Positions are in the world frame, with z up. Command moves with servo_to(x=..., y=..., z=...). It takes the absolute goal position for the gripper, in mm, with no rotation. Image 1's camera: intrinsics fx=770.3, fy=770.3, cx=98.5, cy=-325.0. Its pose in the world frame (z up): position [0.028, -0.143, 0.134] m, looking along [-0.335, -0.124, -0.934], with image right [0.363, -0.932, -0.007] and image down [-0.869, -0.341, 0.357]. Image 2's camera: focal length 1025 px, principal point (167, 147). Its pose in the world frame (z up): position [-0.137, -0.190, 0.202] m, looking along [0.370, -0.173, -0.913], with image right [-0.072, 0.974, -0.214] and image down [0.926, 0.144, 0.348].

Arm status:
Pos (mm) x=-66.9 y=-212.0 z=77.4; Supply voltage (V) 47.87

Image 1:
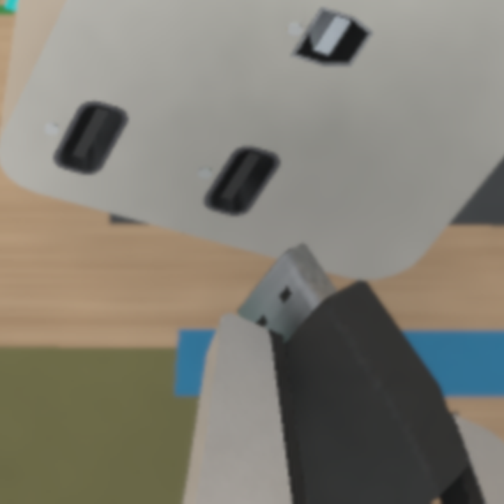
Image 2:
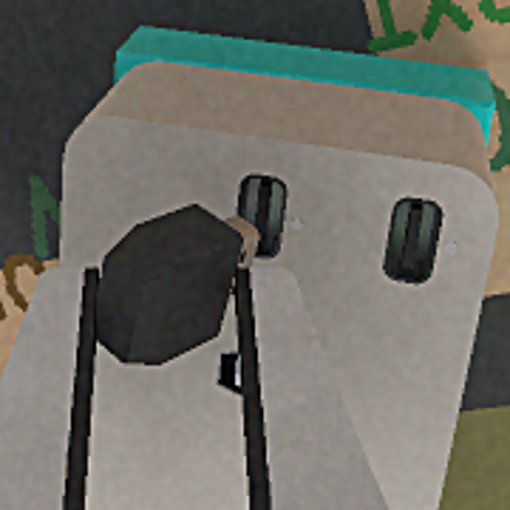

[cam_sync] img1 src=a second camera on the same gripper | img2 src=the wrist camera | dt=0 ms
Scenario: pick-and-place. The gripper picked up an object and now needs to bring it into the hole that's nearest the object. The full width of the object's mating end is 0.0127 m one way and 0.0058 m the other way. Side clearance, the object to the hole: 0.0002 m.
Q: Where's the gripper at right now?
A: x=-66.9 y=-212.0 z=77.4
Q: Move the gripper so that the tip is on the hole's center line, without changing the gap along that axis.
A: servo_to(x=-67.7, y=-210.5, z=77.4)
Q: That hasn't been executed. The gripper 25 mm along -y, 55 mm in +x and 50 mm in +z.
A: servo_to(x=-11.9, y=-237.0, z=127.4)
